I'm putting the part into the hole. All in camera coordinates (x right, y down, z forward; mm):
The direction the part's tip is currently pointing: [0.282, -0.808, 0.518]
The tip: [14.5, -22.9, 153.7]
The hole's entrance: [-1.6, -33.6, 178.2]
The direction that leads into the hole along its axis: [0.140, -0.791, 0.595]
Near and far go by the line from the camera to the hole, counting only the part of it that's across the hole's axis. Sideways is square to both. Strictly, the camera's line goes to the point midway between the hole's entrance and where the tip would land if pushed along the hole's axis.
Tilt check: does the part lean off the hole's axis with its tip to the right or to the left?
Right

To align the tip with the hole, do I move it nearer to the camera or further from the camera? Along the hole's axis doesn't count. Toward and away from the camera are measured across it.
Further

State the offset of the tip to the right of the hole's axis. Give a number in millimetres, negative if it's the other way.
18.0

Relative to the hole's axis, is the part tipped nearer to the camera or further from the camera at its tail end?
Further
